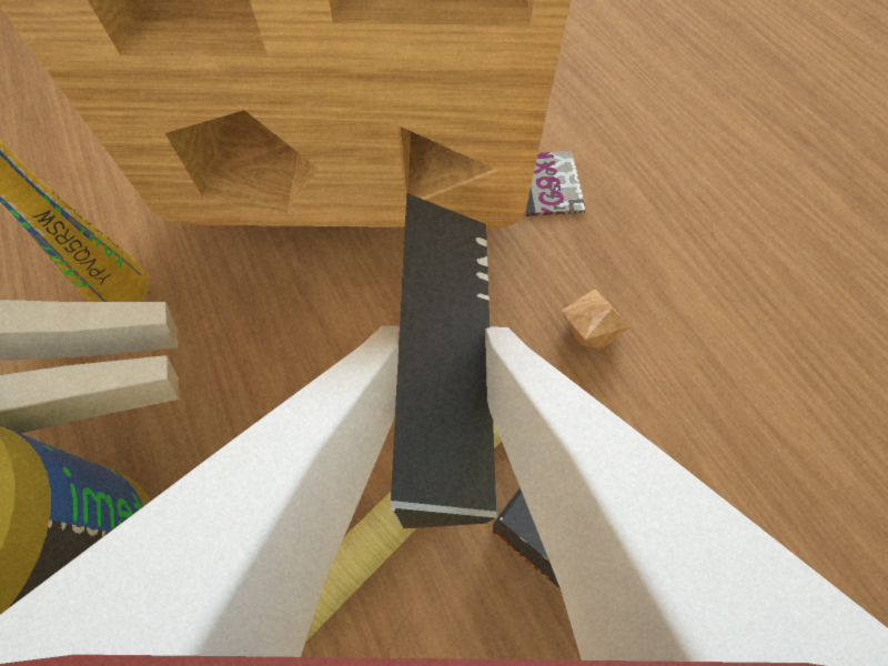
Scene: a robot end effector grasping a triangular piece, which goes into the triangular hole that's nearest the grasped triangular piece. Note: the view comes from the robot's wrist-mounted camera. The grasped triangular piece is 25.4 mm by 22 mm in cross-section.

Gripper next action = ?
It's lined up and straight, so push it straight in.
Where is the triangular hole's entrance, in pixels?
(434, 170)
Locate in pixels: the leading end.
(434, 220)
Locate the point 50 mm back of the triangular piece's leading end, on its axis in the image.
(431, 382)
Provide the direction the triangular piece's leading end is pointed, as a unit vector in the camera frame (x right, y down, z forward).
[0.01, -0.89, 0.46]
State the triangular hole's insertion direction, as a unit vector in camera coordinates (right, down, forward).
[0.01, -0.89, 0.45]
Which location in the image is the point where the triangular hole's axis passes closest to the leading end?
(433, 217)
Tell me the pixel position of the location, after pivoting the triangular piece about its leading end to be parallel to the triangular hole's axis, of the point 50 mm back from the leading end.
(431, 382)
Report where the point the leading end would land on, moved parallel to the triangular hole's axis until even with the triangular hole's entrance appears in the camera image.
(435, 172)
